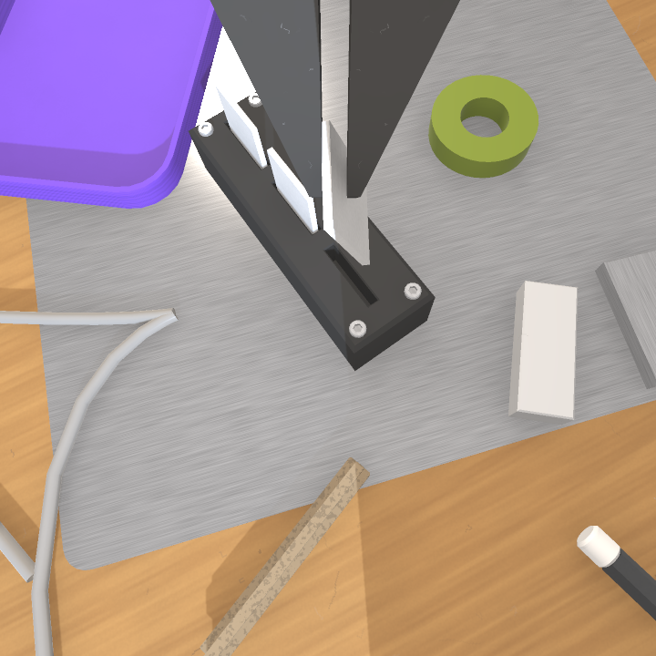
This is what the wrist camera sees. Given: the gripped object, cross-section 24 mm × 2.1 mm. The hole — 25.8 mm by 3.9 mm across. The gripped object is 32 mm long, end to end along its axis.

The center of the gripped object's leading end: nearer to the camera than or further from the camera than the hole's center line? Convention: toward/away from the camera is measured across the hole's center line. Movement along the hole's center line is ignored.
Nearer
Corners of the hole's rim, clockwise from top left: (324, 249), (333, 243), (377, 299), (368, 306)
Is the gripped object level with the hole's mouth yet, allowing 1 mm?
No
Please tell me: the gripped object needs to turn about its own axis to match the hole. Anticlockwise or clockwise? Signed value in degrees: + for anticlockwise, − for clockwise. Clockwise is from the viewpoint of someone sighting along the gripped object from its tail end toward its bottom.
35
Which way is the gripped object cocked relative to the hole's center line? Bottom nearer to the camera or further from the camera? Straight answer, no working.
Further
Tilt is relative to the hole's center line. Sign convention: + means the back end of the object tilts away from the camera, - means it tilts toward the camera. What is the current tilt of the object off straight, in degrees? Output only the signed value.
-10
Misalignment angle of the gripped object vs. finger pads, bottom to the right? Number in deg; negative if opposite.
18
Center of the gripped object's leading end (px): (364, 221)
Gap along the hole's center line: 38.6 mm
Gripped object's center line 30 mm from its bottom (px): (329, 177)
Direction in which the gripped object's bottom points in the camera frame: [0.30, 0.13, 0.95]
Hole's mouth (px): (350, 274)
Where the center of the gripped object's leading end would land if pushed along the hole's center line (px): (364, 279)
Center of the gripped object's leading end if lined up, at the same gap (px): (347, 215)
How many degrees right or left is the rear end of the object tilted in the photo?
15° left.
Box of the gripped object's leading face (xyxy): [358, 178, 370, 265]
